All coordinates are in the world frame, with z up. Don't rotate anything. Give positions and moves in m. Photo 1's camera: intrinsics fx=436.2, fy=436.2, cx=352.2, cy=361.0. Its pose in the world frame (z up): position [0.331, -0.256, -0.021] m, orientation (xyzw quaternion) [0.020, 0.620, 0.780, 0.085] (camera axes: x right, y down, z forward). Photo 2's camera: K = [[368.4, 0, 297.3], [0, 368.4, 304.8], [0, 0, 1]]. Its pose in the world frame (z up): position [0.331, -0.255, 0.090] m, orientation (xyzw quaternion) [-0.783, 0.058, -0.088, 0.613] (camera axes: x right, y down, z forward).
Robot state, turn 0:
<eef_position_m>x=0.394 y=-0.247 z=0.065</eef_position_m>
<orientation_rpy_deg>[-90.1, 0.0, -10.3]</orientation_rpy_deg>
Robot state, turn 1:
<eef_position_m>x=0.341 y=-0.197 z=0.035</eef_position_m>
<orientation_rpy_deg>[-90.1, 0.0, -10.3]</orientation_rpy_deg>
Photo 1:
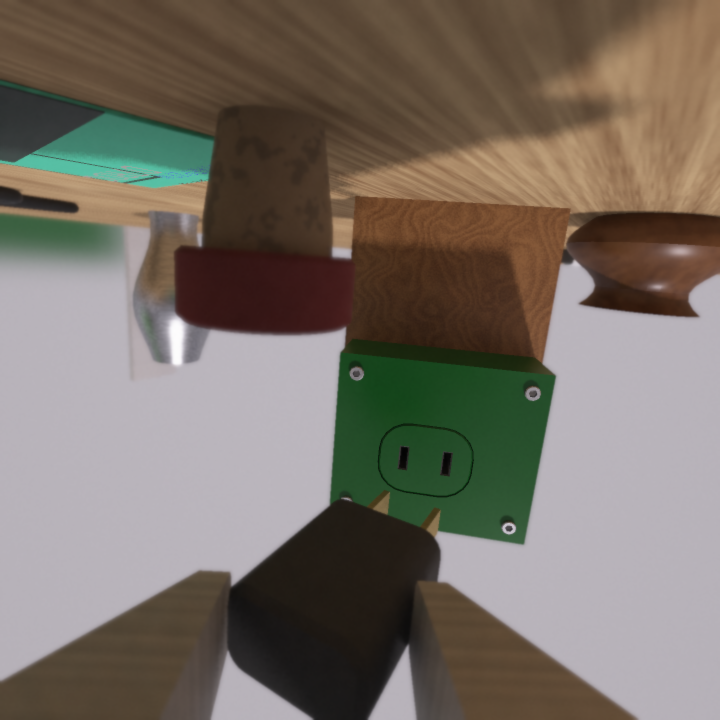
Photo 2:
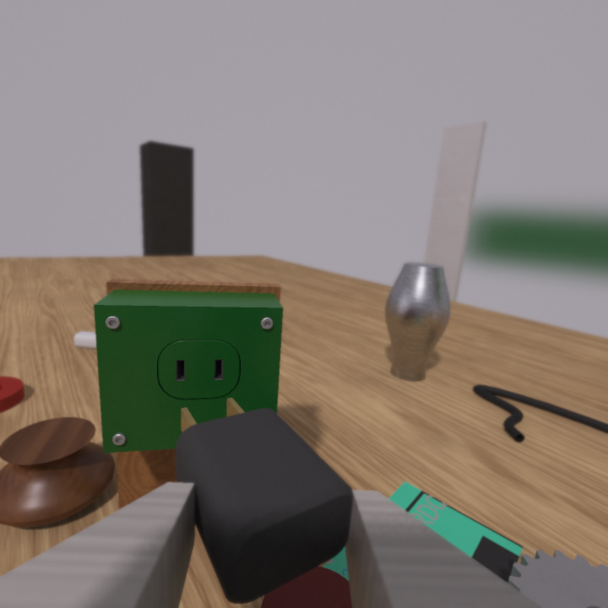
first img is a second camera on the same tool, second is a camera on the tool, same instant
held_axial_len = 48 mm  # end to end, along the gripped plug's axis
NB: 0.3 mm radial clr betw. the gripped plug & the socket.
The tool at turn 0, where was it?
x=0.394 y=-0.247 z=0.065
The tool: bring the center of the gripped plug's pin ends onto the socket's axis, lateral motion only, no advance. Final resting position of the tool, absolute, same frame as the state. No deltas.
x=0.338 y=-0.197 z=0.035
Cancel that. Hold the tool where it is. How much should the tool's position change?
x=0.000 y=0.000 z=0.000
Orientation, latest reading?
[-90.1, 0.0, -10.3]
